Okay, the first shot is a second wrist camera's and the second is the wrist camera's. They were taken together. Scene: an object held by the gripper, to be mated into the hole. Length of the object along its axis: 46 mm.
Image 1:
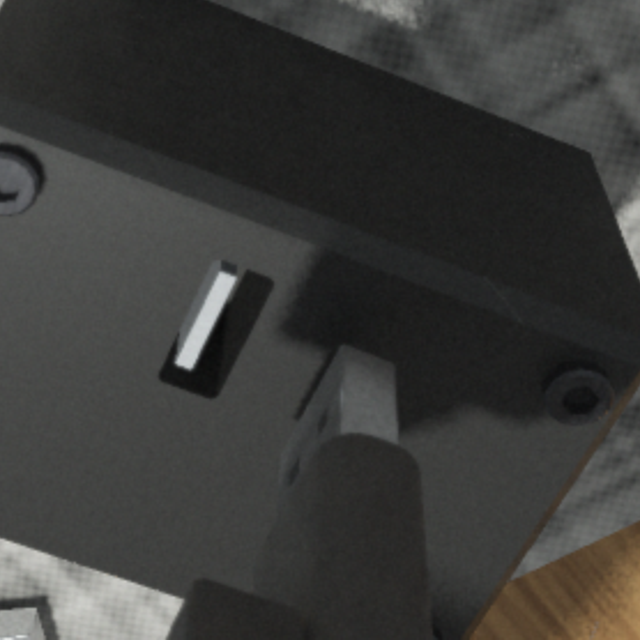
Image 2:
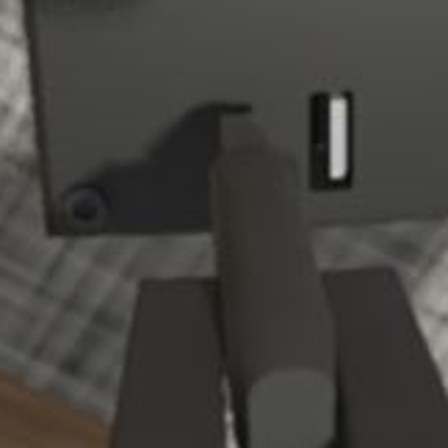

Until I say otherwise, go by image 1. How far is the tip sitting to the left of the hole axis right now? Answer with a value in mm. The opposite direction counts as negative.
-10
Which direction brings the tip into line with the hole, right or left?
Left
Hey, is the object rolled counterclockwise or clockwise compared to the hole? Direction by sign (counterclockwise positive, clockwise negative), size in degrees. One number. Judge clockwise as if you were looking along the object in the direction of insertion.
0
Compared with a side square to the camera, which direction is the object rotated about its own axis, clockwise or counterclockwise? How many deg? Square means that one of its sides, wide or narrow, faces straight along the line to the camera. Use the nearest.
Clockwise, 24°
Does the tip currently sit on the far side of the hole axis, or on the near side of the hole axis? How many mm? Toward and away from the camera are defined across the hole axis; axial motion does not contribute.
Far side, 4 mm
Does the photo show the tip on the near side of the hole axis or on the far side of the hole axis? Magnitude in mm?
Far side, 4 mm
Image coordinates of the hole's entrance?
[215, 331]
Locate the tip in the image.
[336, 410]
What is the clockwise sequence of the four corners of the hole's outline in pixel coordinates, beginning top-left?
[214, 257], [277, 280], [215, 401], [155, 379]
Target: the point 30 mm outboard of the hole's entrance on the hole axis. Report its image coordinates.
[187, 625]
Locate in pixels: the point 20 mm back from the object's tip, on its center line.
[334, 604]
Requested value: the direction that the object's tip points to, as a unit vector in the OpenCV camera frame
[0.06, -0.42, 0.91]
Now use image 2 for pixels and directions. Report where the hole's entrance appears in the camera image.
[331, 142]
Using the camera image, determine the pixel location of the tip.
[241, 163]
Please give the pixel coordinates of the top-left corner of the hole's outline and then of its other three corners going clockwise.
[308, 92], [354, 89], [353, 190], [308, 193]
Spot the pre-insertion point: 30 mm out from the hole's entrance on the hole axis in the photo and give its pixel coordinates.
[373, 281]
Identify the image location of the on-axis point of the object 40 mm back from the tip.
[282, 386]
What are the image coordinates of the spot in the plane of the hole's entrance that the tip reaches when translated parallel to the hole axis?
[240, 146]
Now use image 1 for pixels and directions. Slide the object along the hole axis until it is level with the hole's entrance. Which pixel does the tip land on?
[335, 375]
